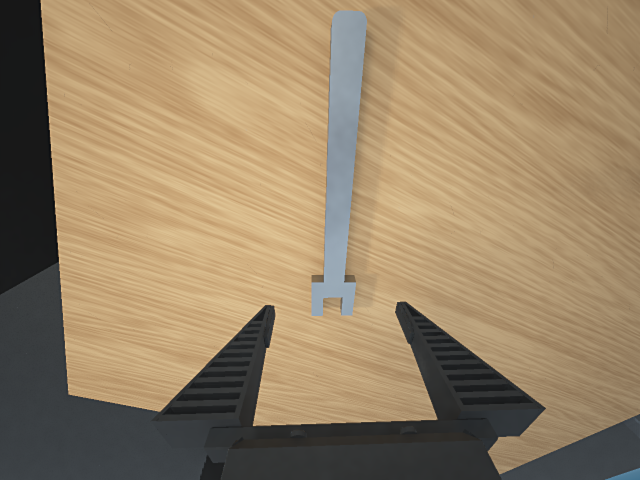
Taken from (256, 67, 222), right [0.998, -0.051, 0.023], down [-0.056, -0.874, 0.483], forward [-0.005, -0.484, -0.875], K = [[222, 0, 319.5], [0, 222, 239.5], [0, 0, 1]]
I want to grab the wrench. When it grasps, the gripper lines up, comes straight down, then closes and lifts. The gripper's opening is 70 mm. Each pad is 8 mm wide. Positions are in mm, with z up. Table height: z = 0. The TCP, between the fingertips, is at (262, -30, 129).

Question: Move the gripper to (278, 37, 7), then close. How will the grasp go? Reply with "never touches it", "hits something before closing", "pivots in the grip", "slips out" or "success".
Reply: pivots in the grip

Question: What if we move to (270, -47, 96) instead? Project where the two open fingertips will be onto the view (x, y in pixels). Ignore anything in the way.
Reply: (295, 292) and (389, 290)

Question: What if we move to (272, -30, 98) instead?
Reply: (295, 276) and (395, 273)
